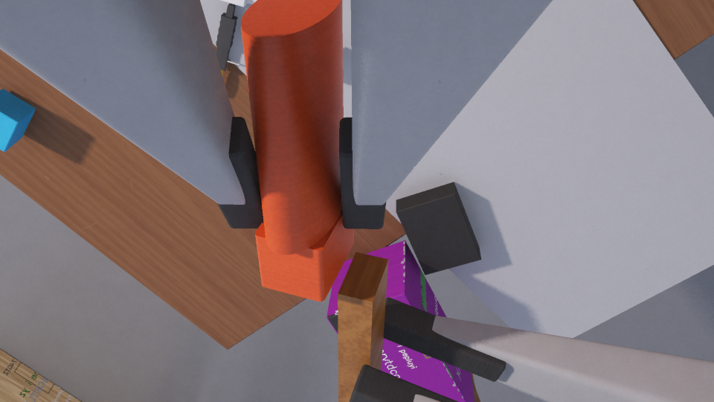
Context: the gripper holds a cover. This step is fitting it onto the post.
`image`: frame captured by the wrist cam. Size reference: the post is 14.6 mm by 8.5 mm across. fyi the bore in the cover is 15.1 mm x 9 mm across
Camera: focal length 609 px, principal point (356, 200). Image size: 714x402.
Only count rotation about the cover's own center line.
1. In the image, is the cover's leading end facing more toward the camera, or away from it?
away

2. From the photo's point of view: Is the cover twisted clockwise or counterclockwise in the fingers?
clockwise

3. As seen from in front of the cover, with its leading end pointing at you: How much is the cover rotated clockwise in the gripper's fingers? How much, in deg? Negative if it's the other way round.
-18.8

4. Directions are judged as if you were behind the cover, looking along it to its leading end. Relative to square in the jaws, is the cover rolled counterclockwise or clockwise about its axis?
clockwise
